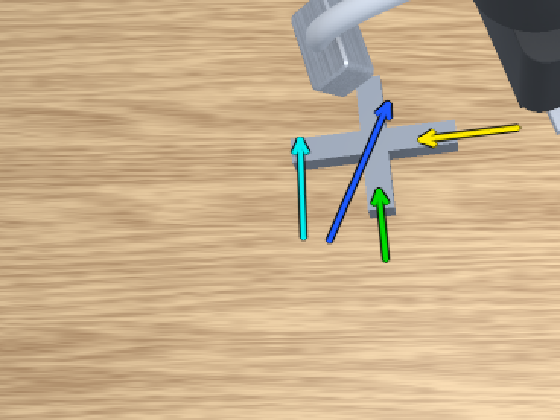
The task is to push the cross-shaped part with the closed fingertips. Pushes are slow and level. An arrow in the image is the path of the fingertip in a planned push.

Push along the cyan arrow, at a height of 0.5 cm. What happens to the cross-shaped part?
It slides, and turns clockwise by about 25° (seen from above).
